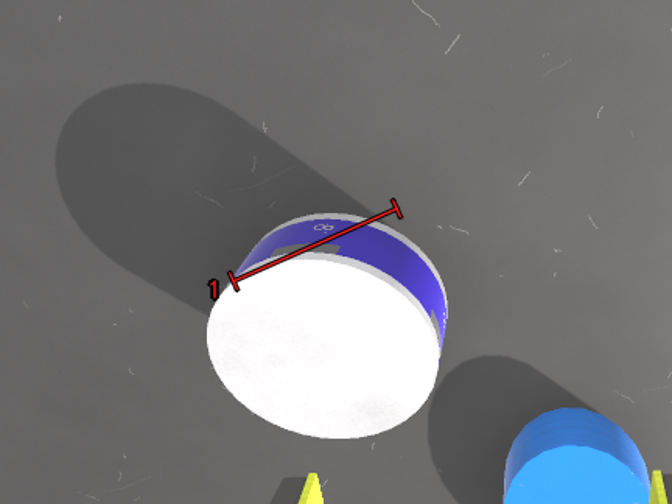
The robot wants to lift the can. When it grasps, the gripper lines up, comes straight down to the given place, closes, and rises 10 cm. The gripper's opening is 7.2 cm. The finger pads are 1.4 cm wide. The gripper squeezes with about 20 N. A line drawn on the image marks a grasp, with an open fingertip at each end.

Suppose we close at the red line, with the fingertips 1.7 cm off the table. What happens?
A finger hits the can on the way in.
